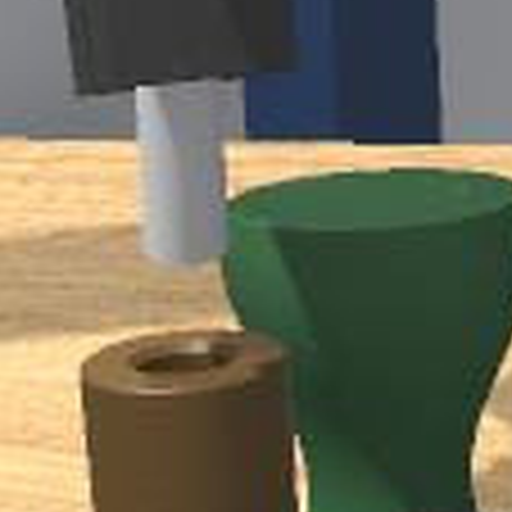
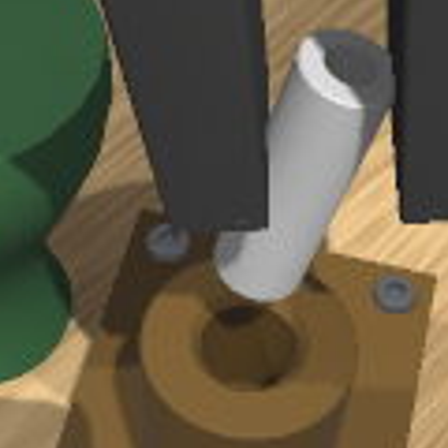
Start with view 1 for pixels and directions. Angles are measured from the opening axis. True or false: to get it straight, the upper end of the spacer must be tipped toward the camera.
False
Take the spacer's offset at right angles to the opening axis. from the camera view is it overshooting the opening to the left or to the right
to the right
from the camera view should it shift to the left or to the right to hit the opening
to the left
